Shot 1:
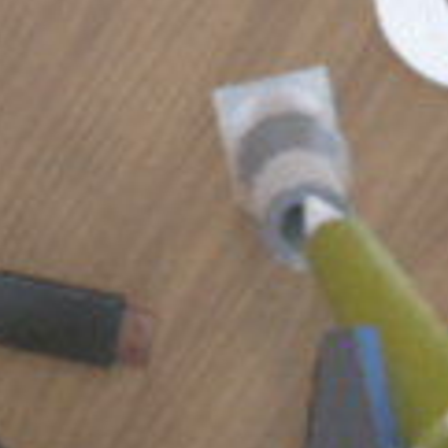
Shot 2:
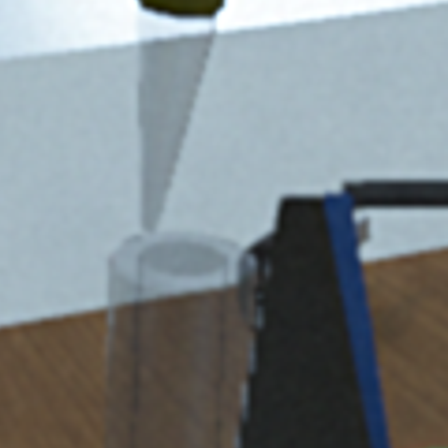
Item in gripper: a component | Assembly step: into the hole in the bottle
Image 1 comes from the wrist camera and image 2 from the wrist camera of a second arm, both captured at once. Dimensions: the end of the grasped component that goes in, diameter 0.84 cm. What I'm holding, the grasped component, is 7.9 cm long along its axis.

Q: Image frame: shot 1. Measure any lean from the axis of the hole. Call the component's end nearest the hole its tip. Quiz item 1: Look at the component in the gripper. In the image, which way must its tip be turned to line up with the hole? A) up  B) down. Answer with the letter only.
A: B
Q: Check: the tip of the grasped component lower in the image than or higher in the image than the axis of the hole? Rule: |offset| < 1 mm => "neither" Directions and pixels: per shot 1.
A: Higher
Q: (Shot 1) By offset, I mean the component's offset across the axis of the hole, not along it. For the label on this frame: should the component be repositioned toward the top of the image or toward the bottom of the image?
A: Bottom
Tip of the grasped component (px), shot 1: (310, 201)
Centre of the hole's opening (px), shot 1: (308, 227)
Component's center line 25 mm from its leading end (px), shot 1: (341, 253)
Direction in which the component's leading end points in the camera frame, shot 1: [0.00, -0.23, 0.97]
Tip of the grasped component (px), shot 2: (148, 229)
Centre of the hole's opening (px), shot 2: (182, 257)
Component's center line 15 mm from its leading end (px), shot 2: (167, 89)
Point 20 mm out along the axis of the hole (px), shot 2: (189, 67)
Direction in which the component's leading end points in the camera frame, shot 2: [-0.12, 0.98, 0.17]
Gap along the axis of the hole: 2 mm
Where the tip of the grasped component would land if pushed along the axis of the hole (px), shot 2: (147, 244)
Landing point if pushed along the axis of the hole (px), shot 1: (309, 199)
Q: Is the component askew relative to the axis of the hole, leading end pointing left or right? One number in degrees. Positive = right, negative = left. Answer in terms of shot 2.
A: -6
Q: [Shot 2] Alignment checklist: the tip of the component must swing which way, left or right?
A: right
